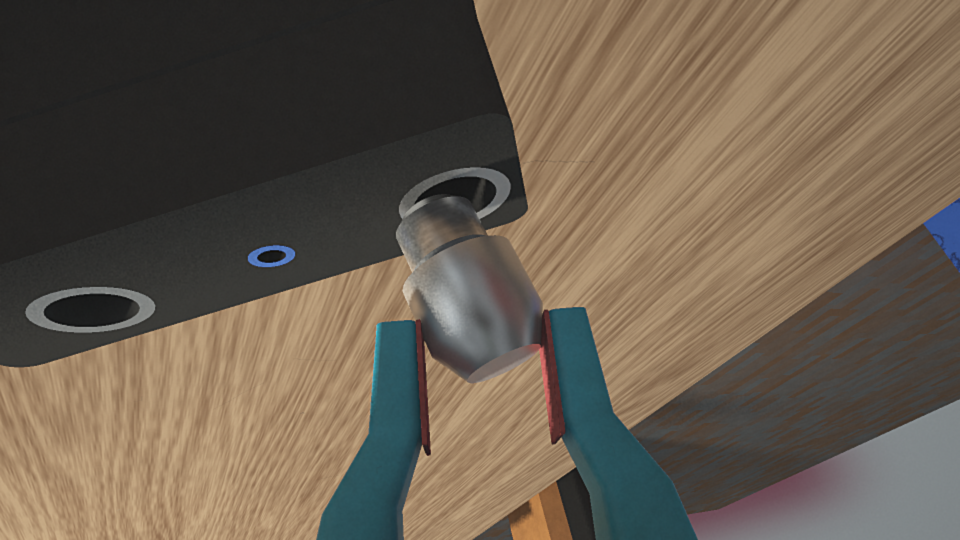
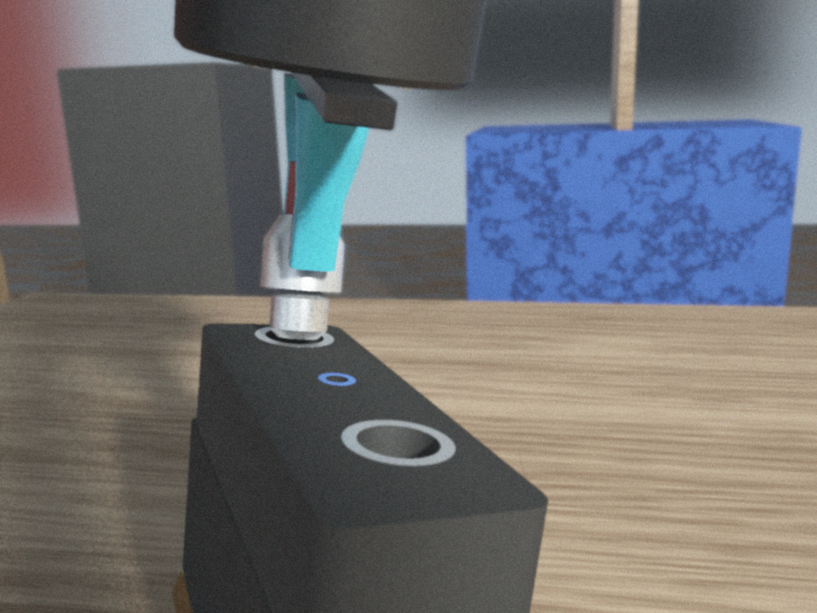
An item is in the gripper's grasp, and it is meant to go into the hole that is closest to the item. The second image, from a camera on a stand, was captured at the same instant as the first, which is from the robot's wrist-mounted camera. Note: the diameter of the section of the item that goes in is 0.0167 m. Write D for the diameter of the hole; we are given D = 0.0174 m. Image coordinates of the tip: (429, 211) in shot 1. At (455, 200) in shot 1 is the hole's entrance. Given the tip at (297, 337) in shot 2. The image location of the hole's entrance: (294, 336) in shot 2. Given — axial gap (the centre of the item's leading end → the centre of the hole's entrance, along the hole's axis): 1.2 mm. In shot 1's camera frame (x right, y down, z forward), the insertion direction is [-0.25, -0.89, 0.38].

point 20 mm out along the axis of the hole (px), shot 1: (479, 288)
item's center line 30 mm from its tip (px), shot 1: (492, 340)
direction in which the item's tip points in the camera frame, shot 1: [-0.42, -0.84, 0.35]
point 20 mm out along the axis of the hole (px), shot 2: (300, 270)
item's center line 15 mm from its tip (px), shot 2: (301, 286)
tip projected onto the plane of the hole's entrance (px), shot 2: (297, 341)
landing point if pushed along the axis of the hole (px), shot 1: (428, 206)

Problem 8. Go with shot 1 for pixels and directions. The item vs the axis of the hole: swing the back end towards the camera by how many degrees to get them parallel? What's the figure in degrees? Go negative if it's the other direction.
1

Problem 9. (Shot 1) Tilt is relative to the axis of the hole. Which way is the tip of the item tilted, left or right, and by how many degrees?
Left, 11 degrees

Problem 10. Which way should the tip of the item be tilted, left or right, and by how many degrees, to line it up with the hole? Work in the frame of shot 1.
Right, 11 degrees

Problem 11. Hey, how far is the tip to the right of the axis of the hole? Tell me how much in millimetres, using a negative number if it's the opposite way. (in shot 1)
-6
